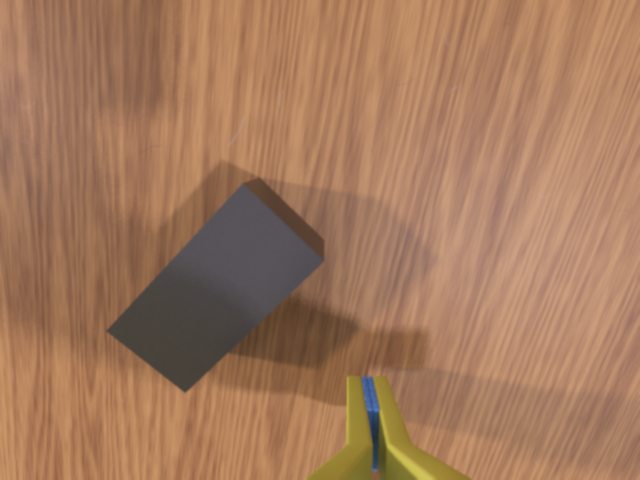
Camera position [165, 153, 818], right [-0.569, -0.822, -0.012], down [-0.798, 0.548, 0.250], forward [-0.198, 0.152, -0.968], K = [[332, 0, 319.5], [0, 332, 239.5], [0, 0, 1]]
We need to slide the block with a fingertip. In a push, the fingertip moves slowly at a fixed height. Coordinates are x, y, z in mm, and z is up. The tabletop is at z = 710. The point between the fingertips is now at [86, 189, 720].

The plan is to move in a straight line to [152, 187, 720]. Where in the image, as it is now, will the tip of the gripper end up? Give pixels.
[256, 252]

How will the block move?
It slides, and turns counterclockwise by about 40° (seen from above).

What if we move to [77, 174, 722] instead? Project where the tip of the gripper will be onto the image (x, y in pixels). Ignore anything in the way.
[419, 407]
